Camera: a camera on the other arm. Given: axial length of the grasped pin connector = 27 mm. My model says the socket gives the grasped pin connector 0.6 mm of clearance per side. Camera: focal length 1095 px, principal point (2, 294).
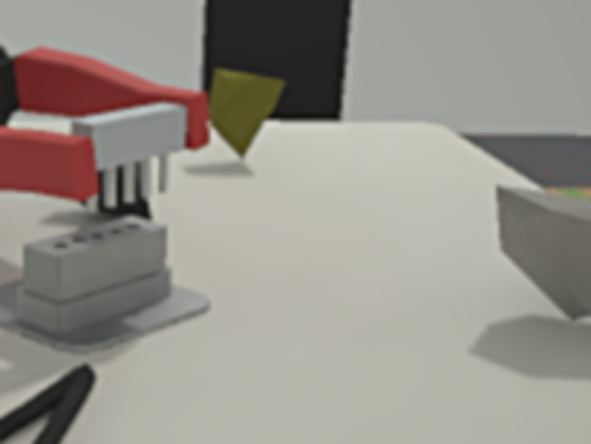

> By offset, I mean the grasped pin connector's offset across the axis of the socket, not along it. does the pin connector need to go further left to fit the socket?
yes
